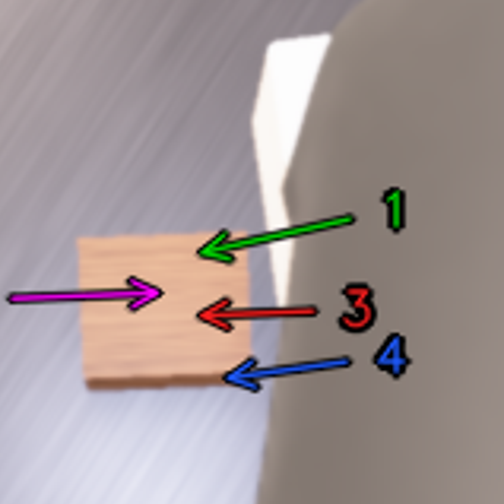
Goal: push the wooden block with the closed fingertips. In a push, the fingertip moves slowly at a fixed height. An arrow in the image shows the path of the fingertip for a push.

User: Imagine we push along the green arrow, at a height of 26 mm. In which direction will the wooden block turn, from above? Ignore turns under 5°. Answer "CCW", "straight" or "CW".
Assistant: CCW
